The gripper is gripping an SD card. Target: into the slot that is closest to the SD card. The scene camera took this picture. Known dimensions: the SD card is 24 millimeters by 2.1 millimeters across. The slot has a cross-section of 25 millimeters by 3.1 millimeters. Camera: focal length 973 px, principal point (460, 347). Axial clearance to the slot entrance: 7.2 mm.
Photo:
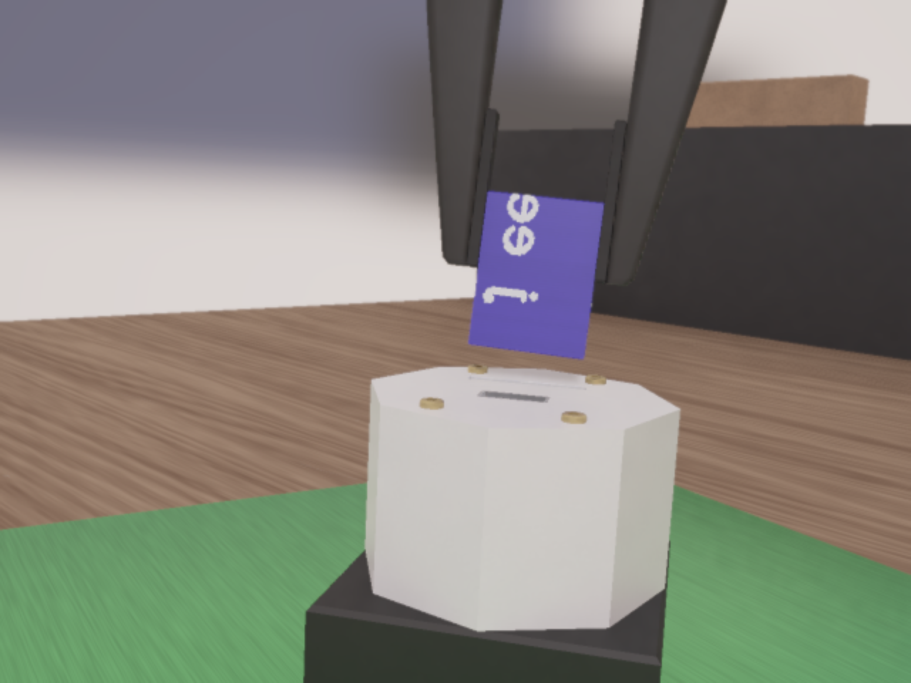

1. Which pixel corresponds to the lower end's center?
(525, 351)
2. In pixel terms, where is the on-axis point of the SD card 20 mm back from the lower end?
(538, 255)
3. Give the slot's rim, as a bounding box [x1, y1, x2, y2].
[468, 376, 586, 389]
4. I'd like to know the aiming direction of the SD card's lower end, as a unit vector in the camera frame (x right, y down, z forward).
[-0.13, 0.99, 0.03]
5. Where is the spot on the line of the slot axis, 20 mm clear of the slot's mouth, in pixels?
(532, 288)
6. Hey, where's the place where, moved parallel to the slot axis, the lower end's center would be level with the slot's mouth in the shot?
(523, 386)
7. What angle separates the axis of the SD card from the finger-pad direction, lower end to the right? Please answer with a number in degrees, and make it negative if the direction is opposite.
0
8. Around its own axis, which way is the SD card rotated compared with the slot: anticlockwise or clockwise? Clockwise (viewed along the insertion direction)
Anticlockwise
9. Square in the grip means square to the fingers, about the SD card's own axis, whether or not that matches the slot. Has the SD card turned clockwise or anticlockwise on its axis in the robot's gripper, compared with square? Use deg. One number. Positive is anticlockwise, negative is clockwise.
0
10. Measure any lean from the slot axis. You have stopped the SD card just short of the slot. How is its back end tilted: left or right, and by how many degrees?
Right, 4°
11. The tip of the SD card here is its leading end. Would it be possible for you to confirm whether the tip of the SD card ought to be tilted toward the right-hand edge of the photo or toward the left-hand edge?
It ought to be tilted toward the right-hand edge.
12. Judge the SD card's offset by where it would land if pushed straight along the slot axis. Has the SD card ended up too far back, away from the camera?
No
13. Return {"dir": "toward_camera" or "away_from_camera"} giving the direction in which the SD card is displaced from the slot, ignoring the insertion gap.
{"dir": "toward_camera"}
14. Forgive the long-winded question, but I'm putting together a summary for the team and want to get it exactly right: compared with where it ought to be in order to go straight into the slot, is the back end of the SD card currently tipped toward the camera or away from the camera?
Away
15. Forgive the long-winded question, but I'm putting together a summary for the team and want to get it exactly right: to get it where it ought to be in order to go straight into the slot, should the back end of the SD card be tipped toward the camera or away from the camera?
Toward
